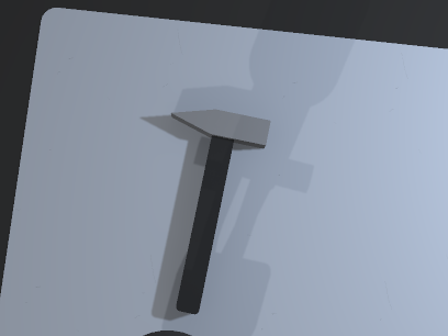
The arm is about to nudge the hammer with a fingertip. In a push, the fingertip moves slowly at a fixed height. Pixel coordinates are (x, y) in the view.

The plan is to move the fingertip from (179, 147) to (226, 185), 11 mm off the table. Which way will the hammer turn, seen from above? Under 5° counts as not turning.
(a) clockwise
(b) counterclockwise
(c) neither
b

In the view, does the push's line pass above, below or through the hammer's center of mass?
Below it

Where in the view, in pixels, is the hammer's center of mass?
(226, 136)

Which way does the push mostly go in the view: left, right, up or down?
right
